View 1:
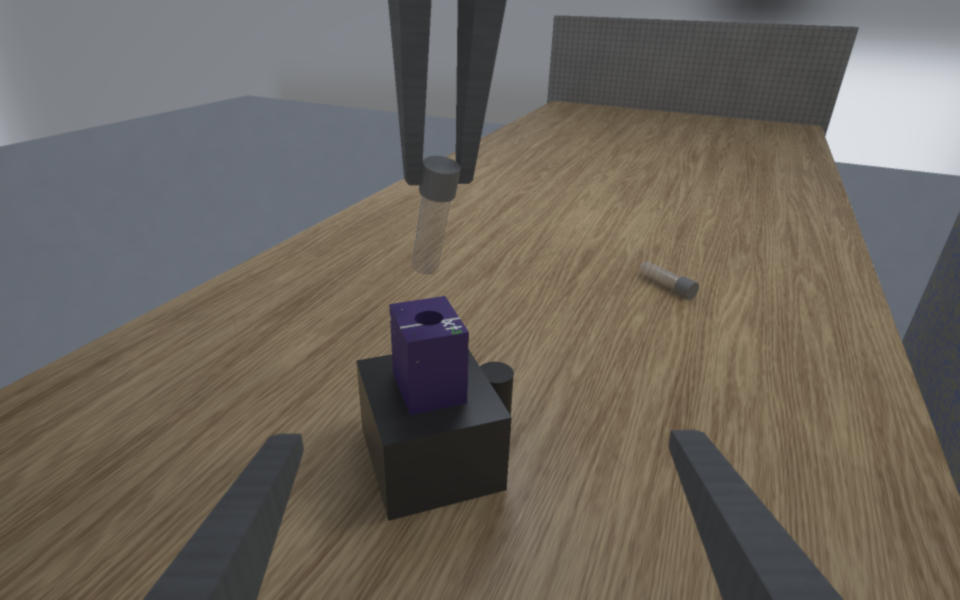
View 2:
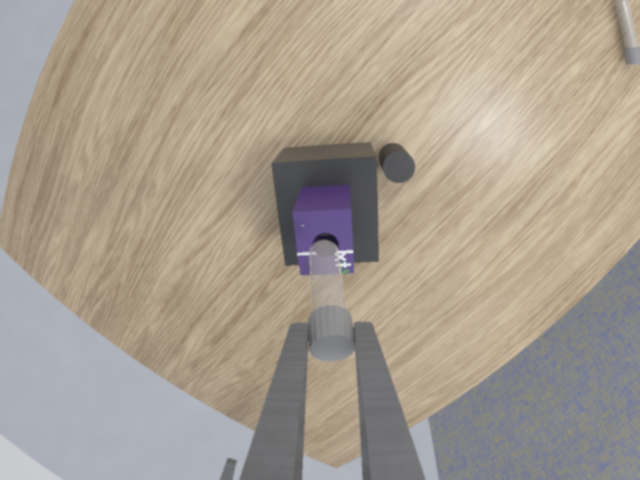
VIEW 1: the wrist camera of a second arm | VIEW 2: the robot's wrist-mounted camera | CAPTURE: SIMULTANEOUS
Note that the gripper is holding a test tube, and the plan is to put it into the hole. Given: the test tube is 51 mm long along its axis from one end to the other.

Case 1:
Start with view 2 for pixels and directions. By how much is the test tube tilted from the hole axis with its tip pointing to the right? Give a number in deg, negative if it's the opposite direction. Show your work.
Tip at (323, 250)
50 mm back along its center line: (332, 345)
If it were straight, that would be at (315, 323)
The difference has a component of 20.1 px to the right
At about 3.09 px/mm, that's 20.1 / 3.09 = 6.5 mm
Its tail end leans asin(6.5 / 50) = 7° that way, so its tip points to the left
Final answer: -7
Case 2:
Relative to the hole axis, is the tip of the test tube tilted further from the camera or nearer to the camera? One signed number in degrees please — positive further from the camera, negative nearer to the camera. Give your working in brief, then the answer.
Tip at (323, 250)
50 mm back along its center line: (332, 345)
If it were straight, that would be at (315, 323)
The difference has a component of 23.2 px further from the camera
At about 2.33 px/mm, that's 23.2 / 2.33 = 10.0 mm
Its tail end leans asin(10.0 / 50) = 12° that way, so its tip points nearer to the camera
Final answer: -12
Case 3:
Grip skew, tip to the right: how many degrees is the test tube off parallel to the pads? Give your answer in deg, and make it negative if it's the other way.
-4
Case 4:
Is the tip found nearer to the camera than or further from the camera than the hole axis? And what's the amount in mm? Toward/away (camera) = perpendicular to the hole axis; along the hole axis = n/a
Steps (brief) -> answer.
View 2: tip at (323, 250), hole at (325, 244)
View 1: tip at (424, 267), hole at (428, 317)
Let g be the gap along the axis, d the offset away from view 2's camera, and s the offset to the right in view 2
s ≈ -0.7 mm
In view 2 it looks 2.6 mm out along the axis: 0.44 g + 0.9 d = 2.6
In view 1 it looks 23.2 mm out along the axis: 0.86 g - 0.51 d + 0.05 s = 23.2
Solving: g = 22.3 mm, d = -8.0 mm
Final answer: 8.0 mm nearer
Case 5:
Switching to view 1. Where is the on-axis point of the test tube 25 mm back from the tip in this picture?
(432, 220)
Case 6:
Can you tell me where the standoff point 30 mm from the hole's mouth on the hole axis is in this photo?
(427, 258)
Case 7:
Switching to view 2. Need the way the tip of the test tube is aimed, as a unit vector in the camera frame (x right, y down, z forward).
[-0.05, -0.61, 0.79]
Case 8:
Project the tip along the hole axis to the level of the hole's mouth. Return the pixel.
(325, 229)
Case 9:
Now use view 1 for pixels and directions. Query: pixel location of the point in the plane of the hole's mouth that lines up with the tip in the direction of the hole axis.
(425, 309)
